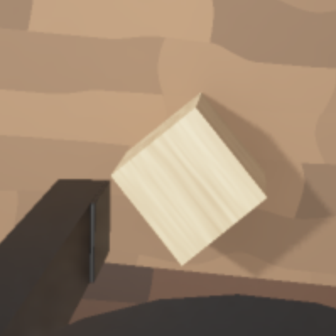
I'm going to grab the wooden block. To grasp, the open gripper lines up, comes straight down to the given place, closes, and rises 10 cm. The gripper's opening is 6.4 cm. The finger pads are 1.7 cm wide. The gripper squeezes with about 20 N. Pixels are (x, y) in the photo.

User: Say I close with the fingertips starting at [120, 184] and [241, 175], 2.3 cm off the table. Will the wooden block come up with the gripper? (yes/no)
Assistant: no
